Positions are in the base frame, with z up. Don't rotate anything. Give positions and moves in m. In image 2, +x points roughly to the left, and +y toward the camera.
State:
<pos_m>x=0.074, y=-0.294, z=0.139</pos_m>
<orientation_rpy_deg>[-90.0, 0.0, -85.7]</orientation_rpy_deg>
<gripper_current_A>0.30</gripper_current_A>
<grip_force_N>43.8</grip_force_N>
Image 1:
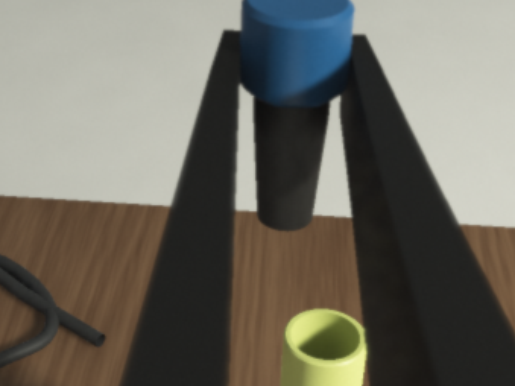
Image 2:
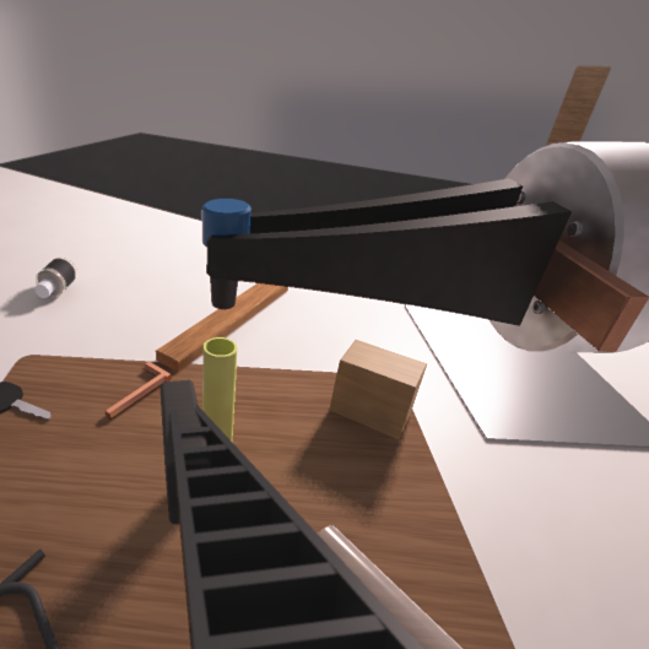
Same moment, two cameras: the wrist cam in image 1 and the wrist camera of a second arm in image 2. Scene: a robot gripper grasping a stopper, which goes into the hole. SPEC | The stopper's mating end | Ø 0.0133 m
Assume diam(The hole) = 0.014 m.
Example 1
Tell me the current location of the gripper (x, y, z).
x=0.074, y=-0.294, z=0.139
